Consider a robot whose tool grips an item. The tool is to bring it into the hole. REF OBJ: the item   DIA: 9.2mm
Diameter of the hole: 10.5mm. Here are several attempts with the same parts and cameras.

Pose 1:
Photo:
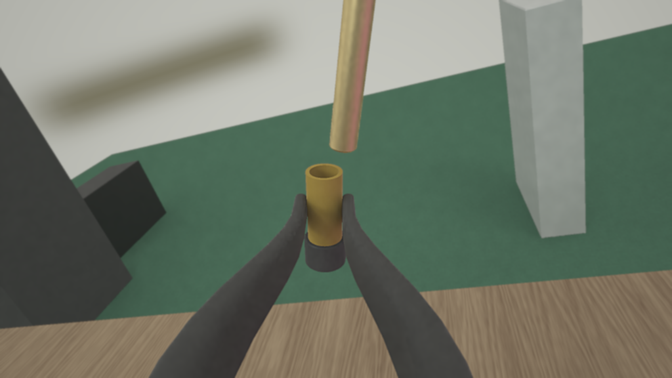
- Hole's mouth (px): [324, 171]
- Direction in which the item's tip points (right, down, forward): [-0.10, 0.87, 0.48]

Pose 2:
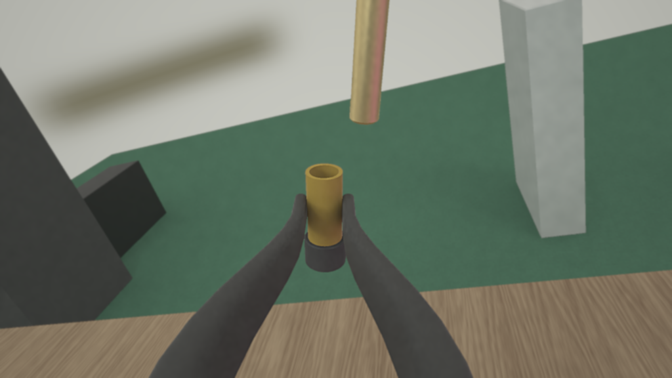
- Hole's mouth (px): [324, 171]
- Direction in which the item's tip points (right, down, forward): [-0.04, 0.88, 0.48]

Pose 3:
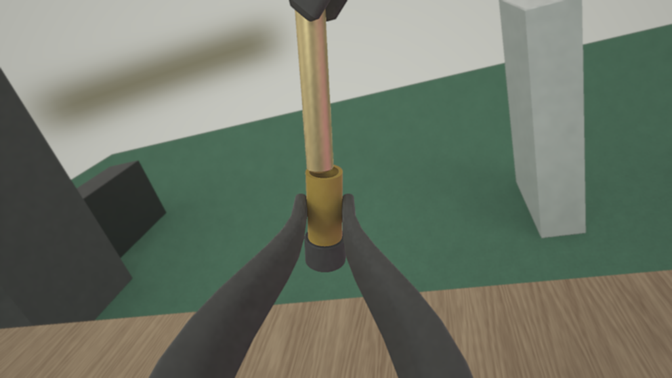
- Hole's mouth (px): [324, 171]
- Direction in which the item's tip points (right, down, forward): [0.05, 0.92, 0.38]

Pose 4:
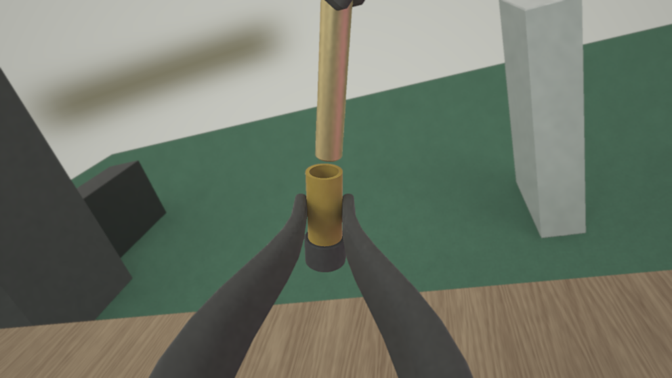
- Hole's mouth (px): [324, 171]
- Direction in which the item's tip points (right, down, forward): [-0.06, 0.87, 0.50]

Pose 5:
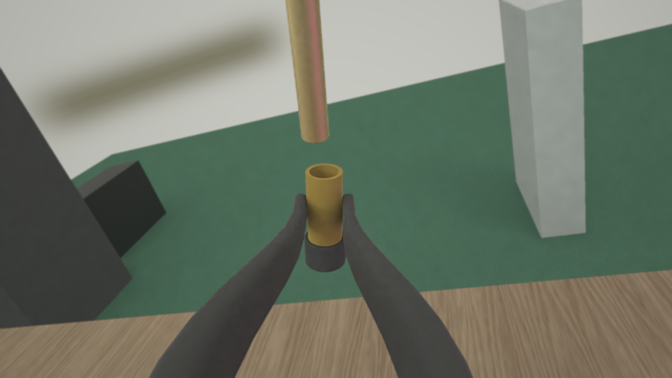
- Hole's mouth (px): [324, 171]
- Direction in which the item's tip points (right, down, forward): [0.05, 0.79, 0.61]

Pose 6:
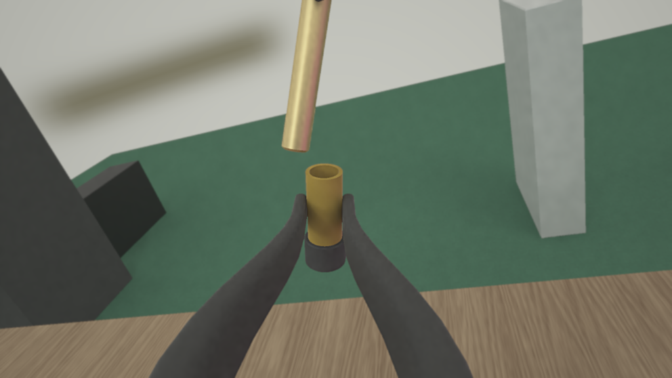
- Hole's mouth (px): [324, 171]
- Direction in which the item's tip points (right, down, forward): [-0.16, 0.96, 0.21]

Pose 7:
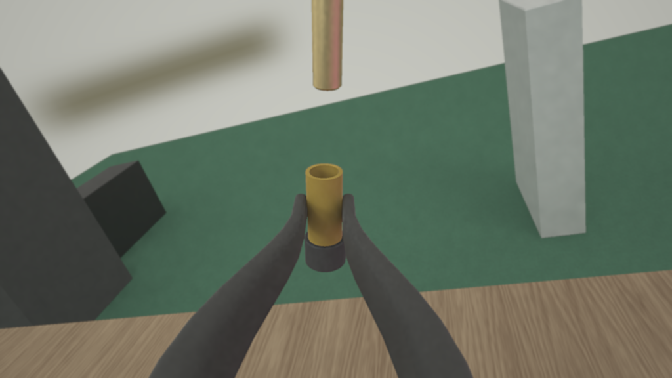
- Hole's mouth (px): [324, 171]
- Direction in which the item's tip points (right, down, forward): [-0.01, 0.86, 0.50]

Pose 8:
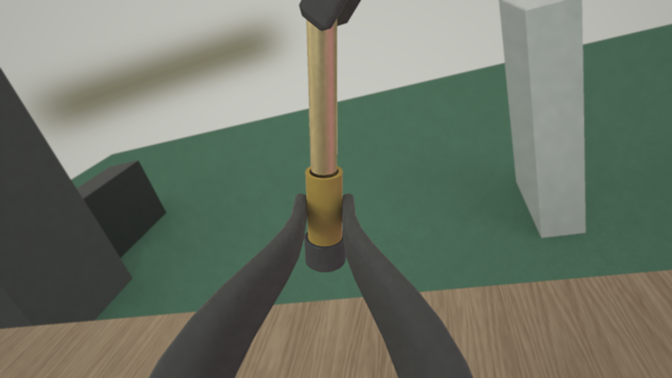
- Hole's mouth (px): [324, 171]
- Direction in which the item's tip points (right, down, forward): [0.00, 0.88, 0.48]
